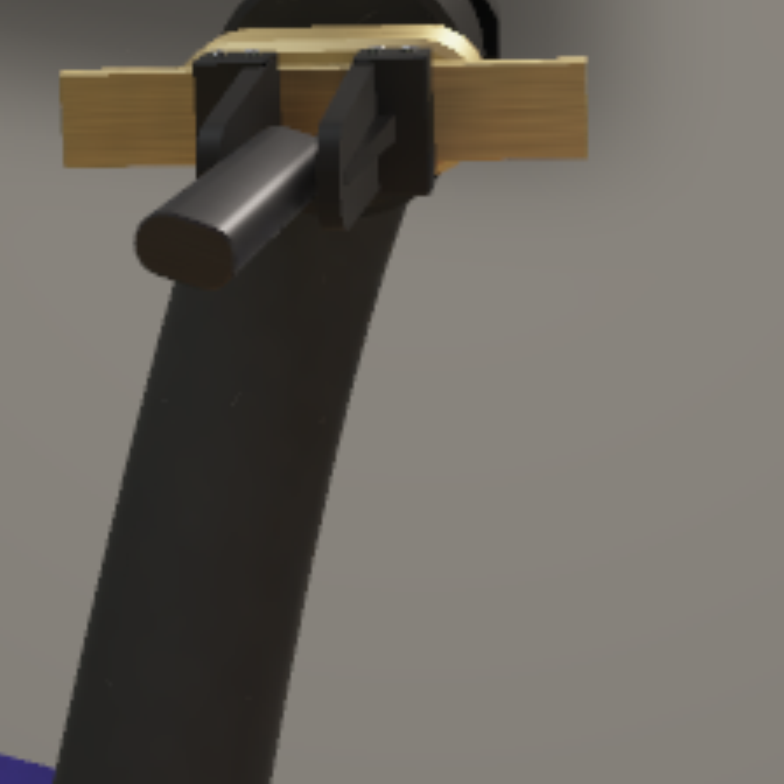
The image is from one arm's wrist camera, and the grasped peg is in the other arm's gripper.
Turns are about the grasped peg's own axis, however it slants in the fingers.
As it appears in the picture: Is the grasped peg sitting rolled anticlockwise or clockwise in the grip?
Clockwise

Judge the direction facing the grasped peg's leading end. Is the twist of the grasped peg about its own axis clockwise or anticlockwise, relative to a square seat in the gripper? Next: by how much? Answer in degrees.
19° clockwise

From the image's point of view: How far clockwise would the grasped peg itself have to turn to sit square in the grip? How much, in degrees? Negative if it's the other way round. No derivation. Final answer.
-19

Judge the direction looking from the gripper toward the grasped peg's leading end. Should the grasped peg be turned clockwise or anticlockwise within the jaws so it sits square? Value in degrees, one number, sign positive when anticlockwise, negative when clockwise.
-19
